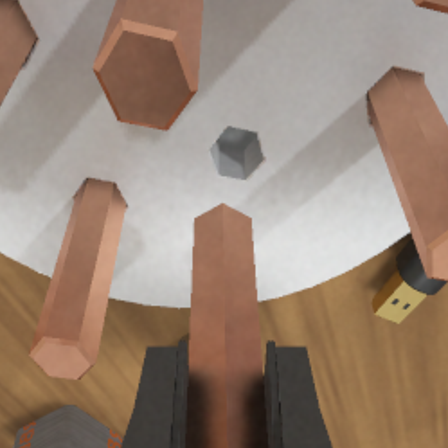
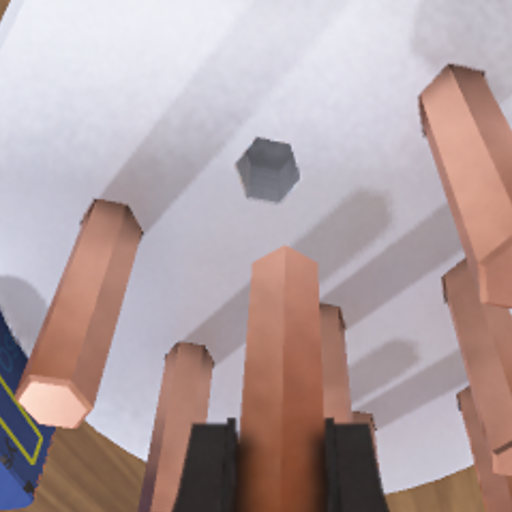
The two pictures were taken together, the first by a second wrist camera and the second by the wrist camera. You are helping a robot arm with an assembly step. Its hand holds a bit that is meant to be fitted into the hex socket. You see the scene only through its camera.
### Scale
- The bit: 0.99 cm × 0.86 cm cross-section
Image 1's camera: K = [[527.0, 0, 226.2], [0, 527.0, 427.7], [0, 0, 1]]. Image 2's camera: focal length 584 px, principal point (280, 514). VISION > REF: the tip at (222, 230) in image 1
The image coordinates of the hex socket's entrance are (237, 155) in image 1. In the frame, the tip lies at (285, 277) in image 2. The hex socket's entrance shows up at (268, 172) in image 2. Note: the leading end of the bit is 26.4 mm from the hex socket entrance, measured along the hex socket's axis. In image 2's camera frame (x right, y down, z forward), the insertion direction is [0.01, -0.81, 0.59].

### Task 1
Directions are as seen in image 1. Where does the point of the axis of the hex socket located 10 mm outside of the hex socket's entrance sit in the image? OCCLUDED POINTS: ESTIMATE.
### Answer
(237, 184)

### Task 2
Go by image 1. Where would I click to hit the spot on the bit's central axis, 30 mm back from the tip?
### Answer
(225, 377)

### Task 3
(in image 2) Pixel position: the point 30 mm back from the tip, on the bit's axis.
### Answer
(282, 442)

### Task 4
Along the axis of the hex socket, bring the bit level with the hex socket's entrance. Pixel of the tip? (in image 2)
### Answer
(285, 183)

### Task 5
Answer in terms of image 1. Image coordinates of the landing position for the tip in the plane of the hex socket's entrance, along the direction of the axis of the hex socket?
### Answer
(222, 146)

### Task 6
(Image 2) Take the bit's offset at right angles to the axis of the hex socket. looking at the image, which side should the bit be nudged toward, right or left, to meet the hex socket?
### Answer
left

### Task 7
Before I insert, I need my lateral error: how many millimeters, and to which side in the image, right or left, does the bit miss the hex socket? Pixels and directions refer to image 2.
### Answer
2.7 mm, right

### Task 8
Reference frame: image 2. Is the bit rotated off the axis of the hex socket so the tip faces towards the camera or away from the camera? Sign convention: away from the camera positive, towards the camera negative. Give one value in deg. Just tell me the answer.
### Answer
0

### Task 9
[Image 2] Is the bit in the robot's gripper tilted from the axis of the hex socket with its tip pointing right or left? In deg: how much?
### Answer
right, 1°

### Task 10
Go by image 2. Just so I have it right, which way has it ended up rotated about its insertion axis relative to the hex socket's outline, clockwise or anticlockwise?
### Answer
Clockwise

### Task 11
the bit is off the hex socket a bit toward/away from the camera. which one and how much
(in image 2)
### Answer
away, 1.6 mm

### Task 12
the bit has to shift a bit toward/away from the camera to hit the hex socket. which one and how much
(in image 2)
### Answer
toward, 1.6 mm

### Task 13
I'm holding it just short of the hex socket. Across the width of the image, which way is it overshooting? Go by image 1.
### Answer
To the left.
